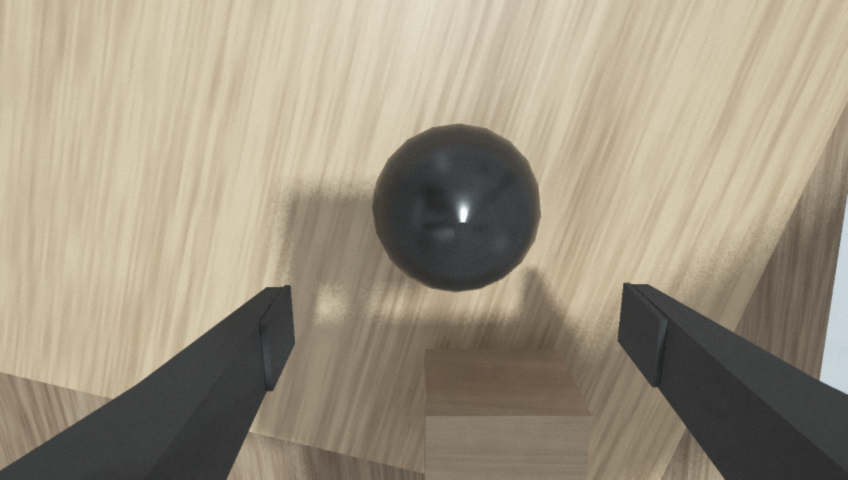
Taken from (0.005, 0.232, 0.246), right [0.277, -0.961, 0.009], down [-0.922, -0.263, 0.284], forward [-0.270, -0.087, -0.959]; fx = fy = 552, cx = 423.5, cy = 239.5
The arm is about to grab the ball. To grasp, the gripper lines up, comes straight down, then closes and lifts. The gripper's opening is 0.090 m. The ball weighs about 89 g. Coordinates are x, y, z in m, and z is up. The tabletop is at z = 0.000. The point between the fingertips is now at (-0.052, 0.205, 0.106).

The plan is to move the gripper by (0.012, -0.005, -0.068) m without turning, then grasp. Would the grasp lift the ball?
Yes

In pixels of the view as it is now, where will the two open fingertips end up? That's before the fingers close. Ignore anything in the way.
(351, 217) and (583, 216)
